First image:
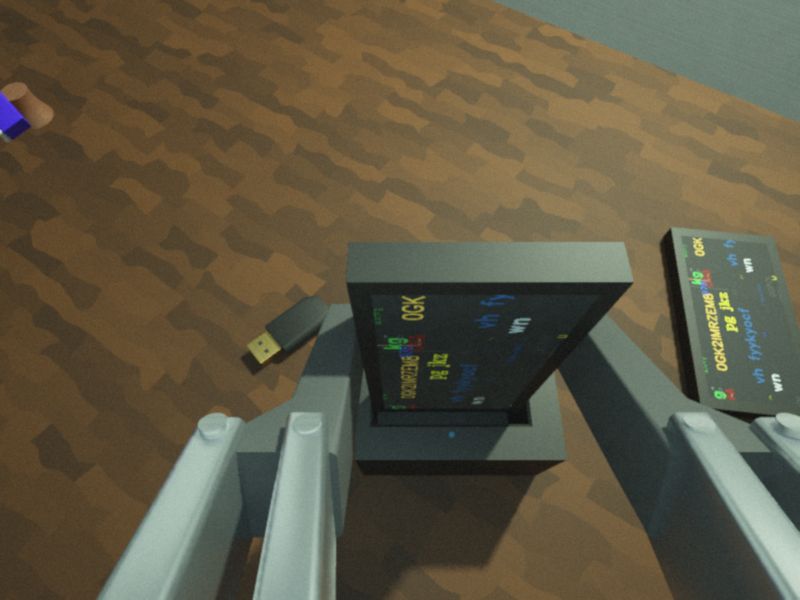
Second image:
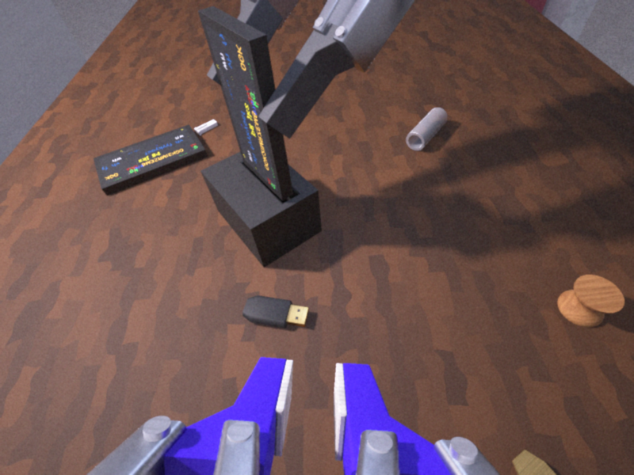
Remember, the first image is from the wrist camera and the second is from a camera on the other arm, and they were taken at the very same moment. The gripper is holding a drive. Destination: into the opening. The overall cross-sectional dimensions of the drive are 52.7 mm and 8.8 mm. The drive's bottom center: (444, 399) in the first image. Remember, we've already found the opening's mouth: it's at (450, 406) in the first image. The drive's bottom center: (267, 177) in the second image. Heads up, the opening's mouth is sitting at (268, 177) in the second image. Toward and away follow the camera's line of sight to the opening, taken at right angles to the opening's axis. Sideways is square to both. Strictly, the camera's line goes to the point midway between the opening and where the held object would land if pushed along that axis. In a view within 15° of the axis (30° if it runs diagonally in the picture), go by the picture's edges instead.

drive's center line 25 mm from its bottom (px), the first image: (451, 379)
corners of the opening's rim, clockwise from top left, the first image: (373, 389), (525, 389), (529, 424), (372, 424)
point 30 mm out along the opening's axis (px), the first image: (459, 382)
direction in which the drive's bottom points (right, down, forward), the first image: [0.00, 0.45, 0.89]
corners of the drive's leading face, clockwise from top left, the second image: (243, 162), (253, 157), (293, 194), (282, 200)
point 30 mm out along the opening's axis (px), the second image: (259, 141)
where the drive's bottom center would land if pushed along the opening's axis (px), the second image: (267, 179)
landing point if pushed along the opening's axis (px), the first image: (444, 401)
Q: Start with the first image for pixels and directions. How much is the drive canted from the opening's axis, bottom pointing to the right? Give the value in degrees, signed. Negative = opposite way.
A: 0
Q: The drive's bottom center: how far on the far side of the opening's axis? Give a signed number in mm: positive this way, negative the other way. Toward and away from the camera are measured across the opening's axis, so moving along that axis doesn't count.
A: 1
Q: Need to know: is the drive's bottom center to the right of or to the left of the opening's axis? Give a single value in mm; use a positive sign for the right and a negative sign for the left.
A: -3
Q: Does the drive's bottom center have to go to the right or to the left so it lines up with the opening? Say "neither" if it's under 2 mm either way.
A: right
